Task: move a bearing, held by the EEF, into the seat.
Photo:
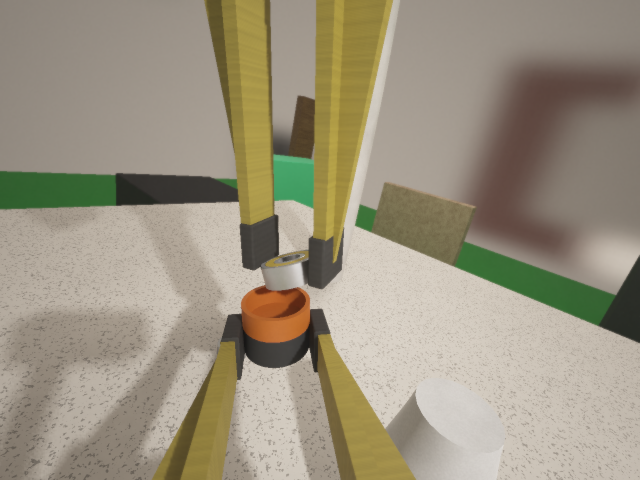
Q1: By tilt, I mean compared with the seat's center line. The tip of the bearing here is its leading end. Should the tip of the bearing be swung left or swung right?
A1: It should be swung left.
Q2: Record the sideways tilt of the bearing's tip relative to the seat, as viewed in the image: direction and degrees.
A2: Right, 13°
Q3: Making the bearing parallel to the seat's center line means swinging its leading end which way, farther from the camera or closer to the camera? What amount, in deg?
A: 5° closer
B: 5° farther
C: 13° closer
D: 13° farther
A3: D
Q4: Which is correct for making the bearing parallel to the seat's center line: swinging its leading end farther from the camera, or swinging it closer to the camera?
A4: farther
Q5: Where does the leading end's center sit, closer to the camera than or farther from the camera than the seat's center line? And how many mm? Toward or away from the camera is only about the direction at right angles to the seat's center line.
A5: farther, 2.3 mm
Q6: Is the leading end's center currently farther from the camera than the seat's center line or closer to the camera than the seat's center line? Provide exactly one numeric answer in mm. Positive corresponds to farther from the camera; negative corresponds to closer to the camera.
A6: 2.3
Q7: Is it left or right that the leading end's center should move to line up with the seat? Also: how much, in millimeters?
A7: left, 8.2 mm
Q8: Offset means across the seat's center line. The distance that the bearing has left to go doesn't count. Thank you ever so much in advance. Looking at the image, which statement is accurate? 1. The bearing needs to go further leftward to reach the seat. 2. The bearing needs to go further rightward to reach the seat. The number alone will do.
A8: 1
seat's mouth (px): [276, 300]
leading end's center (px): [294, 278]
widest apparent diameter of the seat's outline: 60 px
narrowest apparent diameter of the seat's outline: 32 px
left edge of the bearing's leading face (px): [265, 286]
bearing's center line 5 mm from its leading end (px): [291, 267]
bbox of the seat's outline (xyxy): [245, 285, 305, 318]
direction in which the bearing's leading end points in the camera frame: [0.22, 0.96, 0.17]
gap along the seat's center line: 9.1 mm
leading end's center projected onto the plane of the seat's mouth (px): [294, 296]
